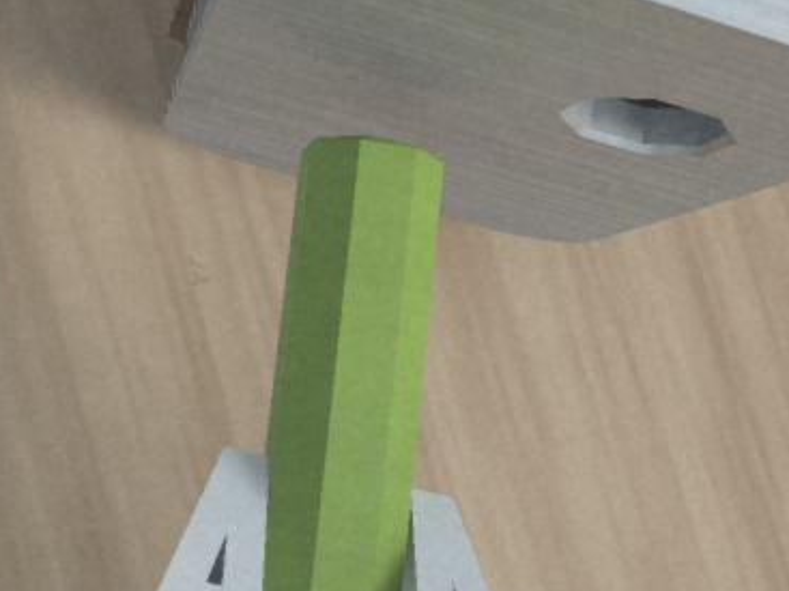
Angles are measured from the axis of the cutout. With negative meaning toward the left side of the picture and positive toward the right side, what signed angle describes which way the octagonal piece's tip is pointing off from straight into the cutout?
-6°
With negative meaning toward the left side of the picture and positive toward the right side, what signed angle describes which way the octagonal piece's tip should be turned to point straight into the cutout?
+6°
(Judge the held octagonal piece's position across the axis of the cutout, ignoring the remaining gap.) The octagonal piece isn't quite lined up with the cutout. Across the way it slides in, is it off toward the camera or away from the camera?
away
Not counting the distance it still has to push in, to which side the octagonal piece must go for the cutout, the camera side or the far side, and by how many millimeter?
To the camera side, 4.1 mm.
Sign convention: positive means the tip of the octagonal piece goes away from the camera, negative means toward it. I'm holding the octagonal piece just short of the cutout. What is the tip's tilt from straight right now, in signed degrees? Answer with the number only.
-2
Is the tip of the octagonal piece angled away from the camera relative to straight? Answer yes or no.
no
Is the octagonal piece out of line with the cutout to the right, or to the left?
left
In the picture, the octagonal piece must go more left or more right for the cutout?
More right
